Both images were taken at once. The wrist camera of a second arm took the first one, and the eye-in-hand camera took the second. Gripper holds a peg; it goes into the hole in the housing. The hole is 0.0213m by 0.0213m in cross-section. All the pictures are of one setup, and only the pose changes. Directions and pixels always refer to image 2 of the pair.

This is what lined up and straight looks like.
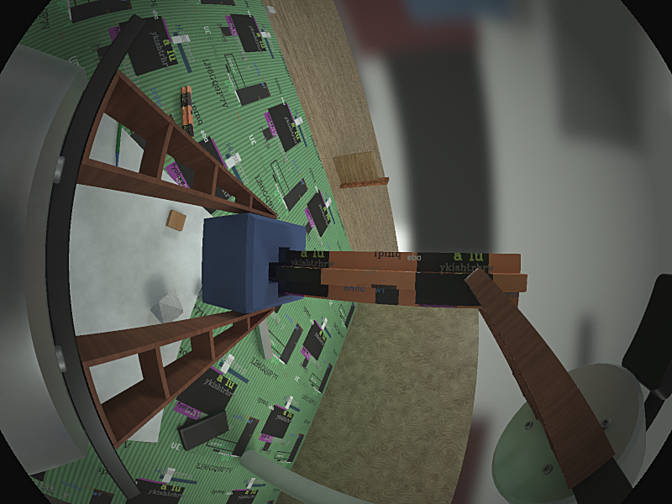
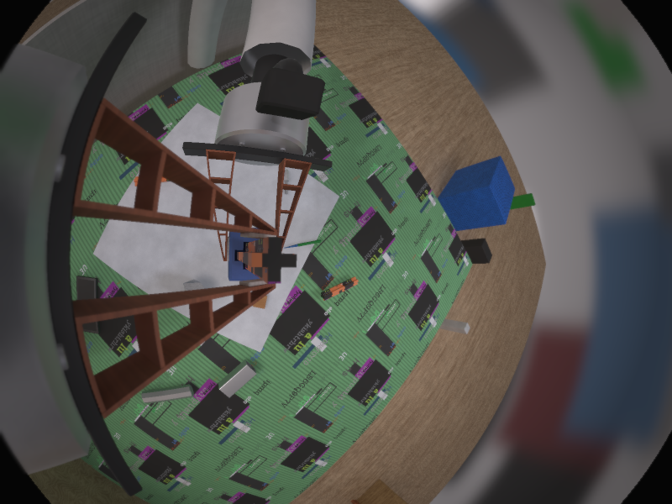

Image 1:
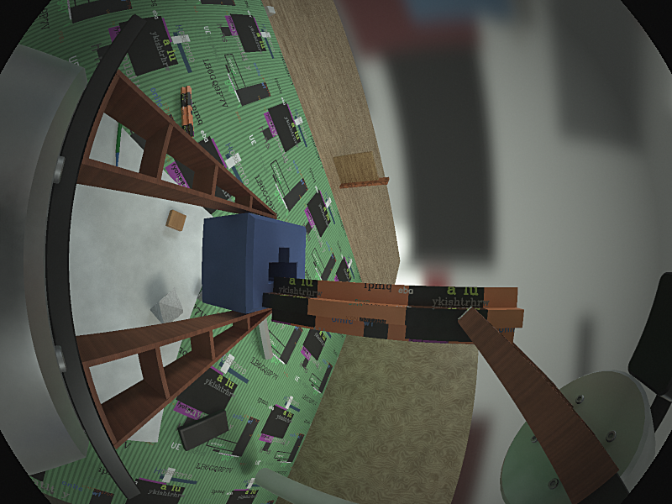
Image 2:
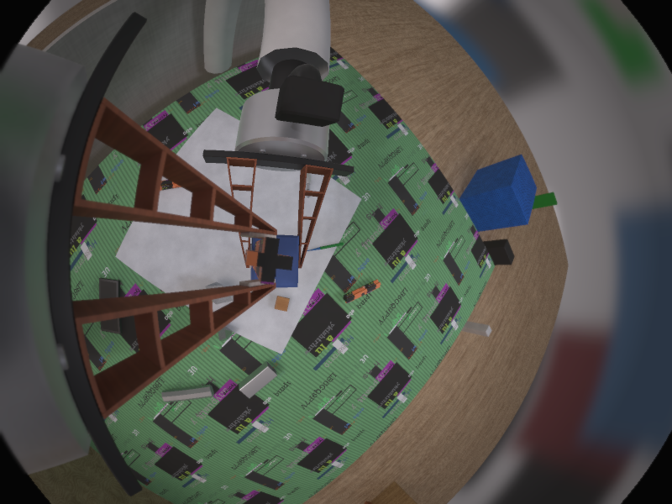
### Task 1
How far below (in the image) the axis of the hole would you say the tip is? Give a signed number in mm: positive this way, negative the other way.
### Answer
-6.2
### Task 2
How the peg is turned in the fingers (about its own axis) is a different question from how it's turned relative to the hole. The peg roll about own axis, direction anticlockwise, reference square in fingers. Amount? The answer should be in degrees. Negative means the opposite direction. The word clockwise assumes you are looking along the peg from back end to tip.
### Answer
-6
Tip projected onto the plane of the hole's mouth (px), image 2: (257, 254)
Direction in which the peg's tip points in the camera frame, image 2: [-0.38, -0.02, 0.93]
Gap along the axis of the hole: 0.3 mm

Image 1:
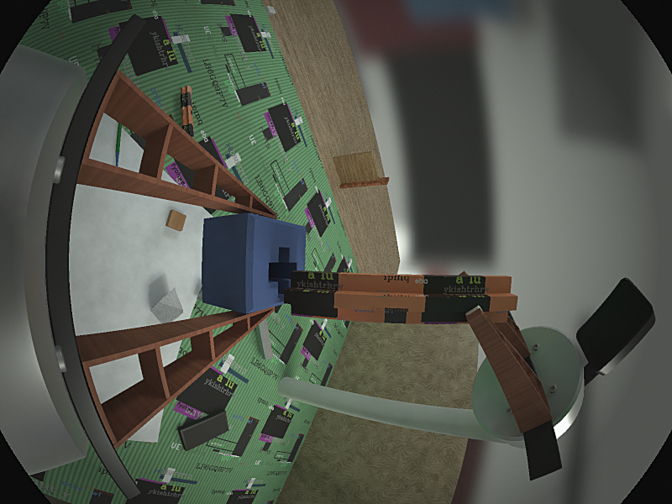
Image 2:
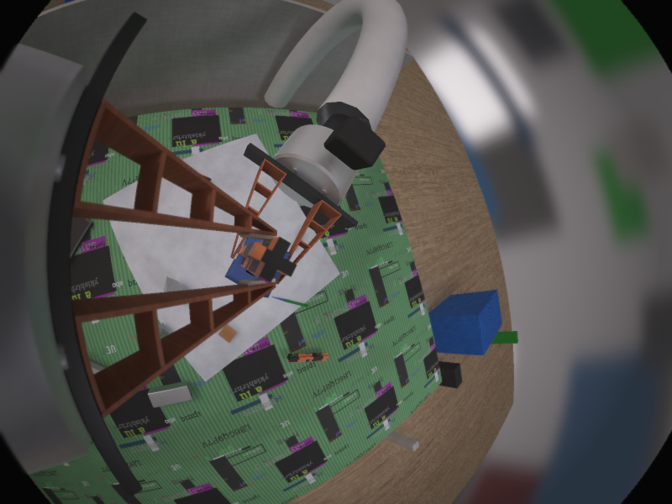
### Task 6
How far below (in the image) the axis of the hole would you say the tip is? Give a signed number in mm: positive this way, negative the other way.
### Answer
-4.0
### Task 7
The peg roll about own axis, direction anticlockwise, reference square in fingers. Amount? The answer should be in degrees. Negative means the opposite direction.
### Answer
-27
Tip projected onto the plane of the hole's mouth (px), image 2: (247, 256)
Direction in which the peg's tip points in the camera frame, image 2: [-0.47, -0.01, 0.89]
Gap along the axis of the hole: 5.1 mm

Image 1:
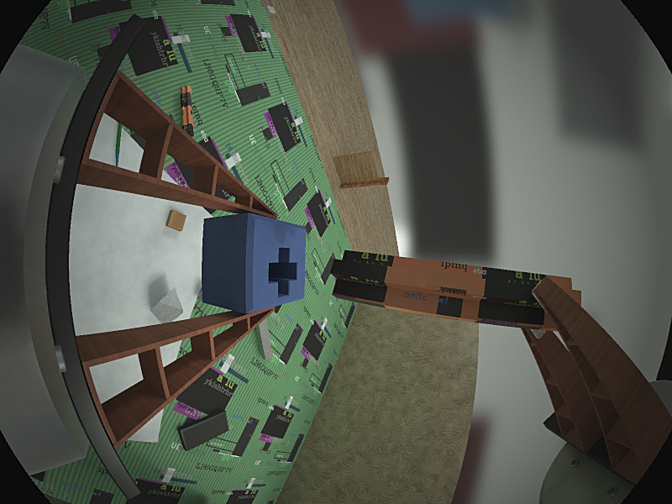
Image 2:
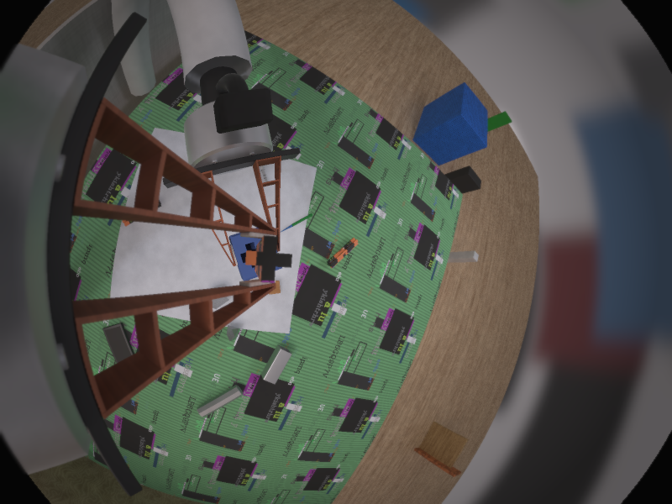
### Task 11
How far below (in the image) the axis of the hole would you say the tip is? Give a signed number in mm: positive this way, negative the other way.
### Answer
2.1
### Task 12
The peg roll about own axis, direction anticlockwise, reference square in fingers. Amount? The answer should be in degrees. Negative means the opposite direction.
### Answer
-3
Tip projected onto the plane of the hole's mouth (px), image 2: (254, 257)
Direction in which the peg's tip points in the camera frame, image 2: [-0.36, 0.02, 0.93]
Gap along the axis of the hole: 25.7 mm

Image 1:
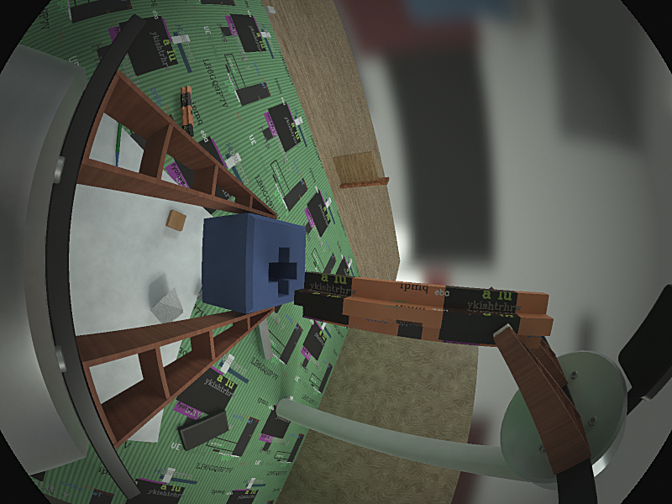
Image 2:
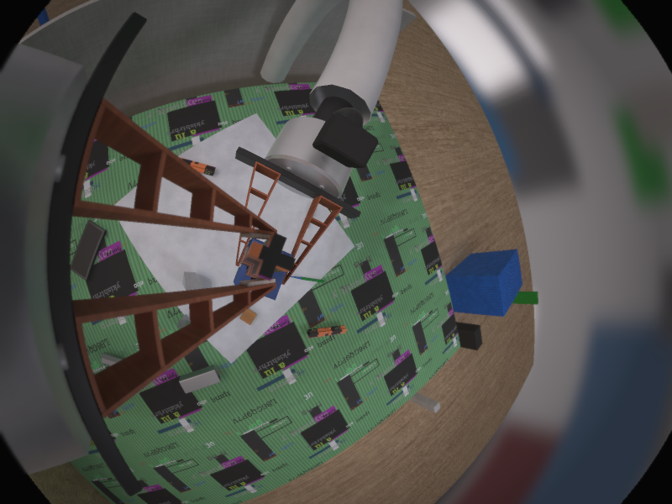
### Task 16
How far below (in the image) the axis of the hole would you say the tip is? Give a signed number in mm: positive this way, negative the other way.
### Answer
-4.0
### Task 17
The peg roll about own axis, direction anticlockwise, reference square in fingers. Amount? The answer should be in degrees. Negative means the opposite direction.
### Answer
-21
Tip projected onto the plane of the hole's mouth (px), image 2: (250, 264)
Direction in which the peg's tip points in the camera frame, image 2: [-0.43, 0.09, 0.90]
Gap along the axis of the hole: 12.3 mm

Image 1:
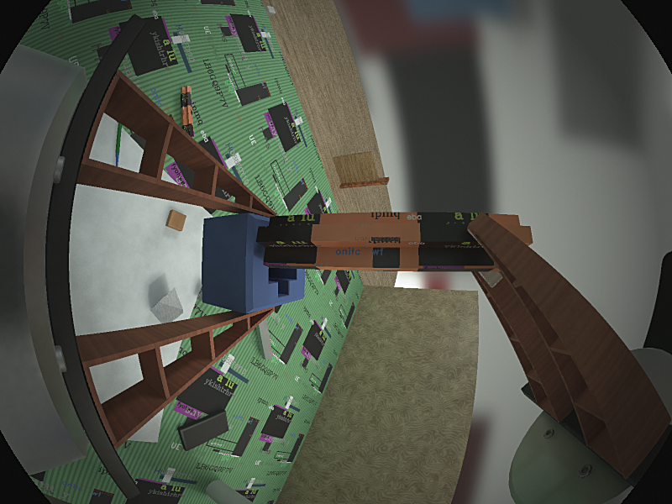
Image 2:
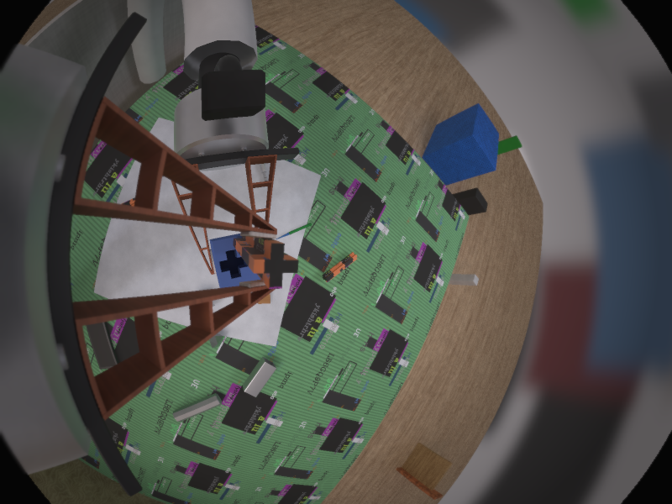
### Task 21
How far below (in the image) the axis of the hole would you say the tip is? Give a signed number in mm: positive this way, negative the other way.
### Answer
-16.7
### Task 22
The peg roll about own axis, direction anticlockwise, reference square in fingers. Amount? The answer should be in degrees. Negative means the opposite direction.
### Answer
0
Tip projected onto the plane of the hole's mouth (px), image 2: (244, 242)
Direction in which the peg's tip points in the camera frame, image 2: [-0.50, -0.15, 0.86]
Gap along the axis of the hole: 3.3 mm
